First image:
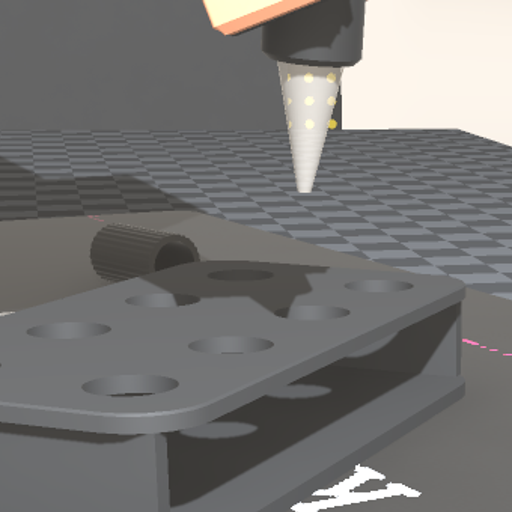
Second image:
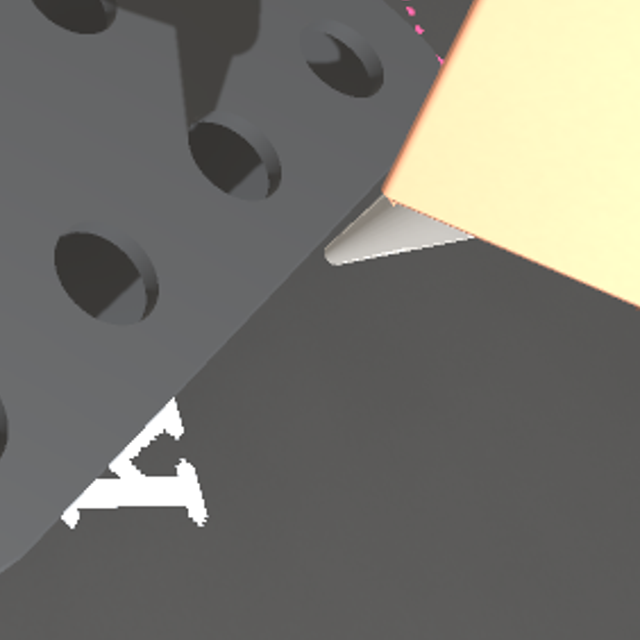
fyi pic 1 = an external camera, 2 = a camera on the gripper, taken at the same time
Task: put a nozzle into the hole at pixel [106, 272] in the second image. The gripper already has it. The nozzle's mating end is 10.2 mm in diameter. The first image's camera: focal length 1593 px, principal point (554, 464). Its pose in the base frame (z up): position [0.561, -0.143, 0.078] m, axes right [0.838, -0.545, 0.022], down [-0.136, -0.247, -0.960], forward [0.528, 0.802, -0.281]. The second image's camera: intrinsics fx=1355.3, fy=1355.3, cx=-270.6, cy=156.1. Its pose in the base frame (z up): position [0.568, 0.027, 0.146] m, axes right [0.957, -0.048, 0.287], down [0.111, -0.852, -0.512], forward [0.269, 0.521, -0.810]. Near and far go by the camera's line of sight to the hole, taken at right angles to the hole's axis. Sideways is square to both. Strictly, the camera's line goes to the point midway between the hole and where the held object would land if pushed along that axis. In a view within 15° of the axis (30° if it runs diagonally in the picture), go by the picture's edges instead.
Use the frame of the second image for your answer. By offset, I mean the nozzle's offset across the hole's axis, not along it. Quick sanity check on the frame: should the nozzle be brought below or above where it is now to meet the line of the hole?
Above
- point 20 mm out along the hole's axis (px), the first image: (226, 220)
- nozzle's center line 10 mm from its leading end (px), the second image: (406, 218)
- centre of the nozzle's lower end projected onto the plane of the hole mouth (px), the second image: (191, 354)
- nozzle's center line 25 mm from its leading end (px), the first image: (312, 26)
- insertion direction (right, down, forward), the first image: [-0.02, 0.96, 0.28]
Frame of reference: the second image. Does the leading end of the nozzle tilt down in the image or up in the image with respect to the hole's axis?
up
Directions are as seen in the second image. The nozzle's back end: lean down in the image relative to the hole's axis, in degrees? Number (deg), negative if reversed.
6
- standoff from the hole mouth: 25.3 mm
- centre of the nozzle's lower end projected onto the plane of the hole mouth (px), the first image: (307, 350)
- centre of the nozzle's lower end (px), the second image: (332, 255)
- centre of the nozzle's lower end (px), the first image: (304, 191)
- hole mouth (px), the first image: (231, 345)
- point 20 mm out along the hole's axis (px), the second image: (203, 188)
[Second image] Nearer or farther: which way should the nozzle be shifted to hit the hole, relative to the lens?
Nearer
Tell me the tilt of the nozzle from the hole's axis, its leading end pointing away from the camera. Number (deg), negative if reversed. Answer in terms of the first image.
5
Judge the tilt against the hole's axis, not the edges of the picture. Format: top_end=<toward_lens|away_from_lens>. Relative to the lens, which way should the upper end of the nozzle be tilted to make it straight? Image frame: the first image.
top_end=away_from_lens
